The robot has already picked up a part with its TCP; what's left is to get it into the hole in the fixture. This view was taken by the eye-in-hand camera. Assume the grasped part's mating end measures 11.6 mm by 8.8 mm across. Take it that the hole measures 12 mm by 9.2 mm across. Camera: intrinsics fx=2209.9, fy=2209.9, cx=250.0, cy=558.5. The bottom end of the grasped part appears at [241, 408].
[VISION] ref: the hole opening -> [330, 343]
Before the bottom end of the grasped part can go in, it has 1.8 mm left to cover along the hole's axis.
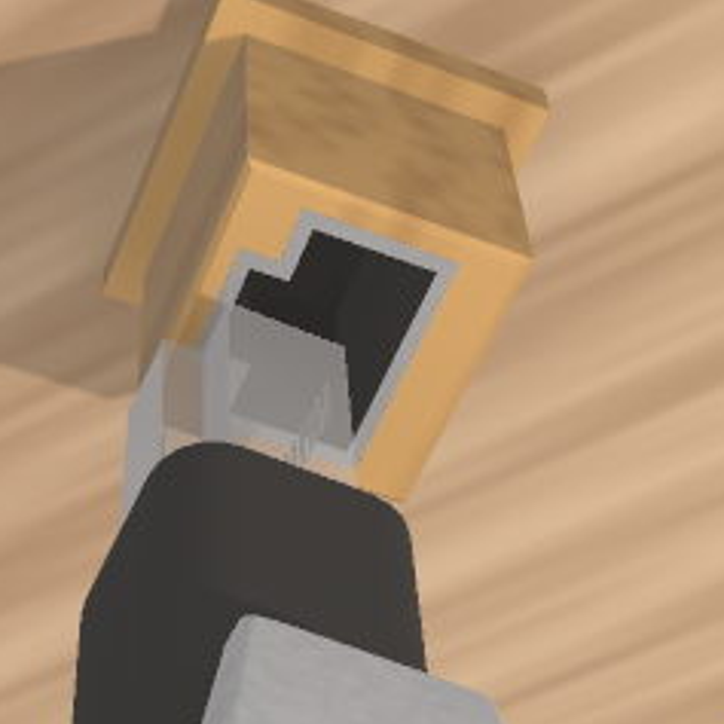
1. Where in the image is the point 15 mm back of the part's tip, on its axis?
[244, 576]
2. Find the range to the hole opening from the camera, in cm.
11.8 cm
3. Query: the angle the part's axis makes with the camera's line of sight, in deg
32°
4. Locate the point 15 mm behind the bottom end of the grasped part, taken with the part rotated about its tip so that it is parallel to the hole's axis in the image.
[243, 576]
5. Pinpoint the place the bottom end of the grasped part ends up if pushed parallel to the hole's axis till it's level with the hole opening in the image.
[241, 390]
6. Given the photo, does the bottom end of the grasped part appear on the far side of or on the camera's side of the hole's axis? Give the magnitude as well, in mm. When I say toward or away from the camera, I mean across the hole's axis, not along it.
Far side, 2.7 mm
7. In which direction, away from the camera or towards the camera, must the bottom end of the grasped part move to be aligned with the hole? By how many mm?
Towards, 2.7 mm
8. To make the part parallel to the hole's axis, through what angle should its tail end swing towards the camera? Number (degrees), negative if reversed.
0
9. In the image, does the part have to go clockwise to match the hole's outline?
No.
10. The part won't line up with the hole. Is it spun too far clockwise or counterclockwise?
It's spun 3° too far clockwise.
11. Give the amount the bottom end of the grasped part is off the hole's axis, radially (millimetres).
5.6 mm
